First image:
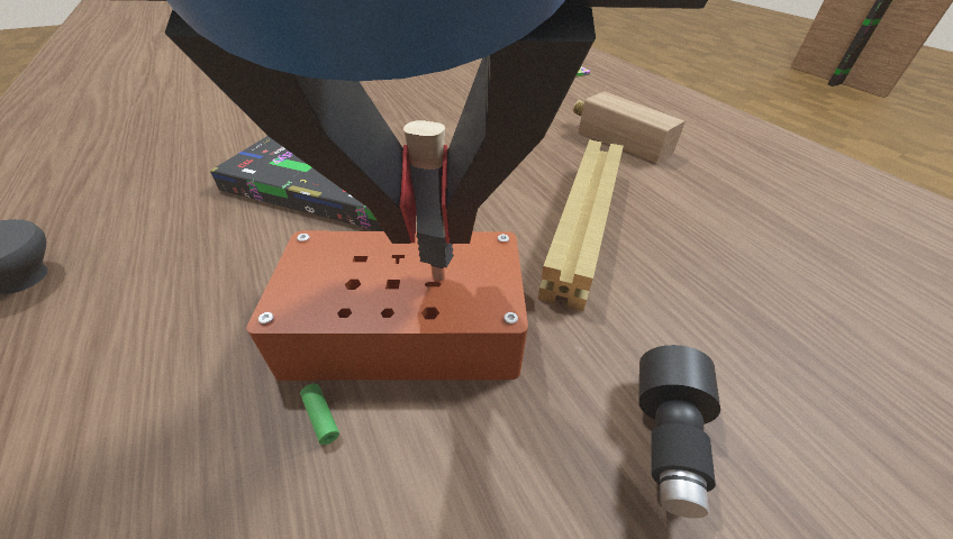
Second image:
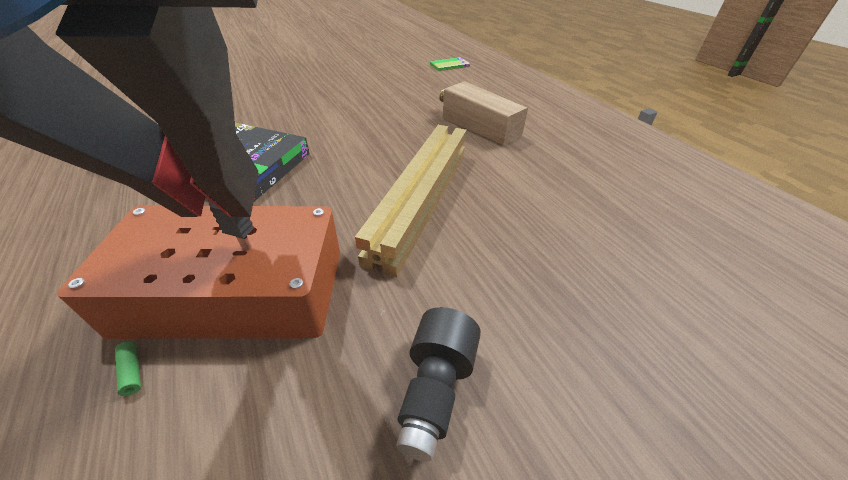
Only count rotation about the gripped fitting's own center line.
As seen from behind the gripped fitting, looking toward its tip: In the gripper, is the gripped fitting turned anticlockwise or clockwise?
clockwise
